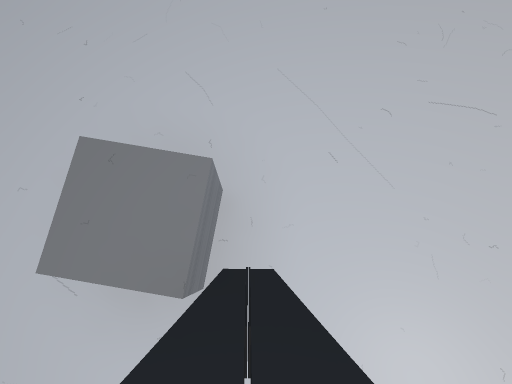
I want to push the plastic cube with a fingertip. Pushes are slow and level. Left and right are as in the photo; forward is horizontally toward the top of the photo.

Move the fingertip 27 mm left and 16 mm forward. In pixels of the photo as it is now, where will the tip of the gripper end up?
(169, 236)

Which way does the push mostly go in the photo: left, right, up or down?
left

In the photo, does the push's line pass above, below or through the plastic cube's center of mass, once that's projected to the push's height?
Through it

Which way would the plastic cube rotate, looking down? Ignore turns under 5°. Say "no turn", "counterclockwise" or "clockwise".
no turn
